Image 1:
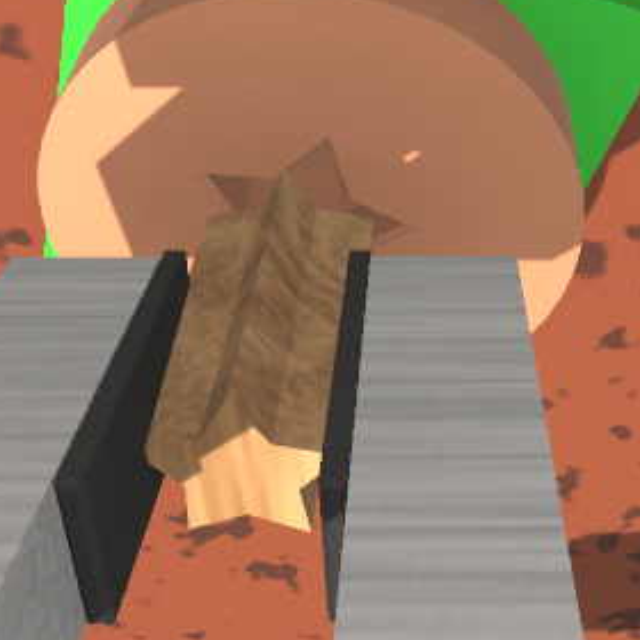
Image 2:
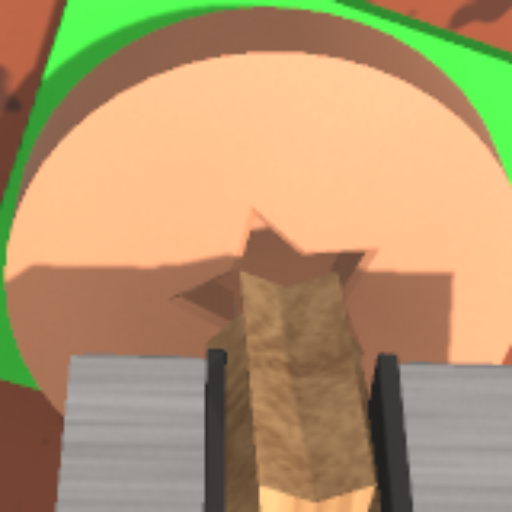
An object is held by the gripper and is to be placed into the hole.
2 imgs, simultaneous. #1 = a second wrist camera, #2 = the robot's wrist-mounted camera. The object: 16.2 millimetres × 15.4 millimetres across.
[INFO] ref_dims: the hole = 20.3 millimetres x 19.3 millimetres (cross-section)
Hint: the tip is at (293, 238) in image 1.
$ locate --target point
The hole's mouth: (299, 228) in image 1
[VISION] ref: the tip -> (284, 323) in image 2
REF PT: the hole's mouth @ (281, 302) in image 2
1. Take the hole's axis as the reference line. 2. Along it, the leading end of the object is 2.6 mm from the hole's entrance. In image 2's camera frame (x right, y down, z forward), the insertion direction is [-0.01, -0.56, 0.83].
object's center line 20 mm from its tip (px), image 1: (261, 380)
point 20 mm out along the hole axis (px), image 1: (277, 377)
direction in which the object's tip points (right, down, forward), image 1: [0.02, -0.65, 0.76]
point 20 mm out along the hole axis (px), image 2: (292, 419)
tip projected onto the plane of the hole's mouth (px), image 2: (283, 309)
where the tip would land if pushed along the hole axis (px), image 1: (295, 222)
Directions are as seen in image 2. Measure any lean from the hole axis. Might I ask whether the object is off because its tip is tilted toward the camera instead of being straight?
Yes
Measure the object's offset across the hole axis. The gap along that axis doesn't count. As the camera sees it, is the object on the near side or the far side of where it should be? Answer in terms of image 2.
the far side
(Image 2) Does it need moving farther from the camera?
No.
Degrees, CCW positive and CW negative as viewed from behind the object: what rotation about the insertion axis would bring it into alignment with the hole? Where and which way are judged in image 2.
-18°
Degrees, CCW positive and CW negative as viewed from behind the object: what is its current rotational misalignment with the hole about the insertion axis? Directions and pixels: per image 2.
18°
